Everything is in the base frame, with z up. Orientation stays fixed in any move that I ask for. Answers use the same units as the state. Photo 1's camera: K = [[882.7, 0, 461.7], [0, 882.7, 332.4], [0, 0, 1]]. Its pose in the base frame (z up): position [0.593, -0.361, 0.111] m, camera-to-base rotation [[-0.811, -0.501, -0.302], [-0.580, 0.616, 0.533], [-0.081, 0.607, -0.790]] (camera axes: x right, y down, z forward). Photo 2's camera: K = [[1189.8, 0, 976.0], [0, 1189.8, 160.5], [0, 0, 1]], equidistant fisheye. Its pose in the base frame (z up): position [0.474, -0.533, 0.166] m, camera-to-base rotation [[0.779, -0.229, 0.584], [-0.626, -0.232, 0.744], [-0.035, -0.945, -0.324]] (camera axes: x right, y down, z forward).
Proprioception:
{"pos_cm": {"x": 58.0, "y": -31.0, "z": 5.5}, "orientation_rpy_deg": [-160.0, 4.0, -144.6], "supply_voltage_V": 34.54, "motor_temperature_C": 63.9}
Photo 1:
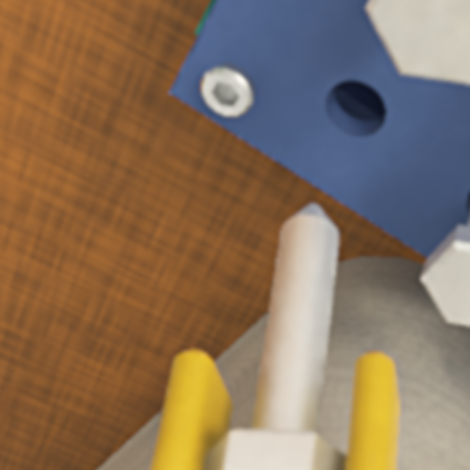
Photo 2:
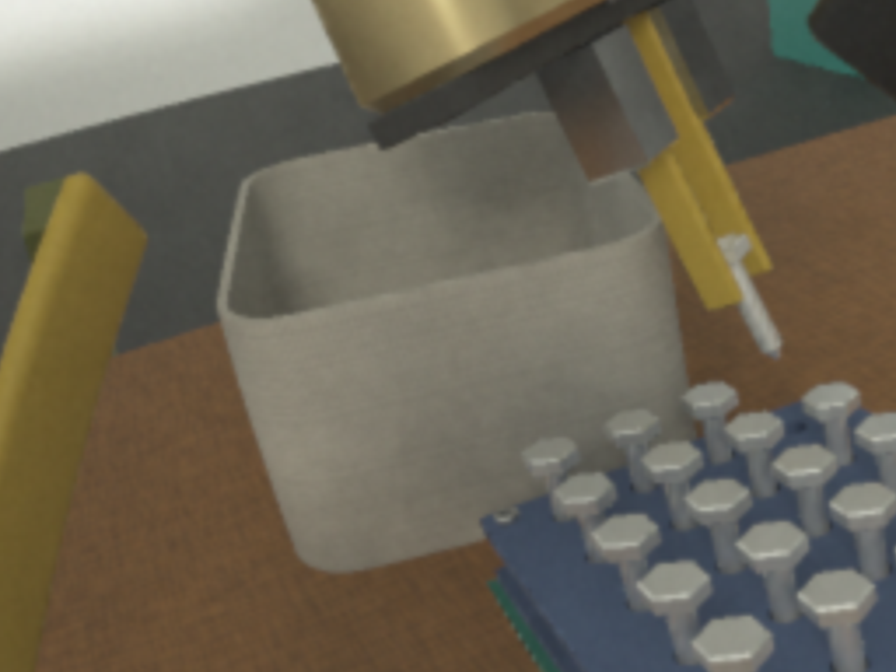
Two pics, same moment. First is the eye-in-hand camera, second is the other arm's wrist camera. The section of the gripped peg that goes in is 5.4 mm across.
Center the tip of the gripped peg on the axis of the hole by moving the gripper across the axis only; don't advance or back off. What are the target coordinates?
{"x": 58.0, "y": -31.1, "z": 5.5}
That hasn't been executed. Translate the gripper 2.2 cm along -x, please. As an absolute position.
{"x": 55.8, "y": -31.0, "z": 5.5}
